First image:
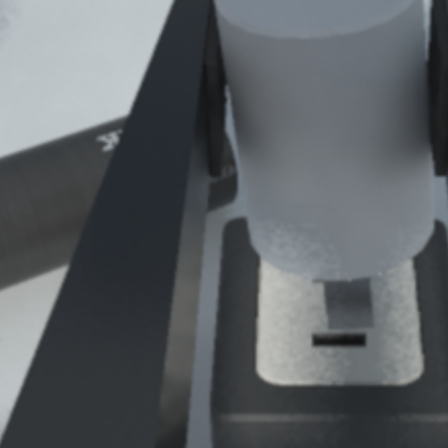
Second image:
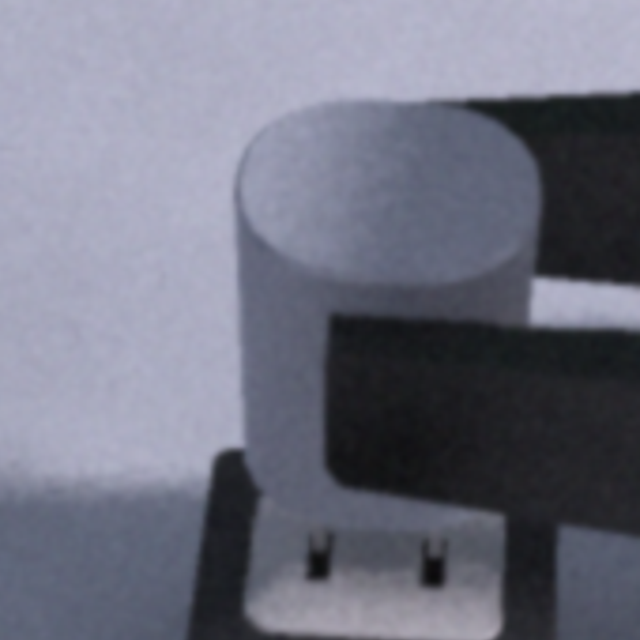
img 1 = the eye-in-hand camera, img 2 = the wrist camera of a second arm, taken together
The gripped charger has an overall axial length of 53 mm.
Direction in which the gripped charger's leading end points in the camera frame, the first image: [0.09, 0.84, 0.53]
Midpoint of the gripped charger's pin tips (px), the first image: (350, 294)
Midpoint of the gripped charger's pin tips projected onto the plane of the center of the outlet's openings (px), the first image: (349, 307)
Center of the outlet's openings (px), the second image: (376, 560)
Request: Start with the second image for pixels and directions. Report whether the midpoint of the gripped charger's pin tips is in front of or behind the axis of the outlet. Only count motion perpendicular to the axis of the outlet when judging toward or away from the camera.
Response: Behind
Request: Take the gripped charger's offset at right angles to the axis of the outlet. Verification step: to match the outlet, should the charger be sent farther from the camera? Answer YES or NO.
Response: NO
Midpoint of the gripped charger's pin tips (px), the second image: (378, 533)
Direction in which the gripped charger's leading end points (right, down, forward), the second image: [0.00, 0.63, 0.77]
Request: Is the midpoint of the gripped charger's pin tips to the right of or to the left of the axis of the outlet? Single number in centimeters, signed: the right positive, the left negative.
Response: 0.01
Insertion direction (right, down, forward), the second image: [-0.01, 0.70, 0.71]
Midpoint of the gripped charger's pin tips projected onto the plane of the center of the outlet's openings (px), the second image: (378, 549)
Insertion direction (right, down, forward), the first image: [0.00, 0.84, 0.54]
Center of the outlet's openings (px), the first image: (338, 306)
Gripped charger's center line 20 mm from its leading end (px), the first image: (338, 183)
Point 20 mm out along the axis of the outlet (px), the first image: (340, 197)
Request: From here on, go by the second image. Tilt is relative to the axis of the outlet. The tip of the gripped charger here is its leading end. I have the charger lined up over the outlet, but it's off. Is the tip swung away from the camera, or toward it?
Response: Away from the camera.
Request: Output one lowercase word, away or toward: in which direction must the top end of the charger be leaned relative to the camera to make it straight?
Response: away
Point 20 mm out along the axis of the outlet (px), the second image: (381, 431)
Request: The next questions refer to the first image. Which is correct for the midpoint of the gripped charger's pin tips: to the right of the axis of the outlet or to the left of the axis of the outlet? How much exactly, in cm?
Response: 0.16 cm right
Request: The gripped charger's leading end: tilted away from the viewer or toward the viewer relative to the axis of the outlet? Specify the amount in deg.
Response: 0.0°
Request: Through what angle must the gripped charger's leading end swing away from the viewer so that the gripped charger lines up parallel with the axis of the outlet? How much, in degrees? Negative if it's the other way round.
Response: 0.0
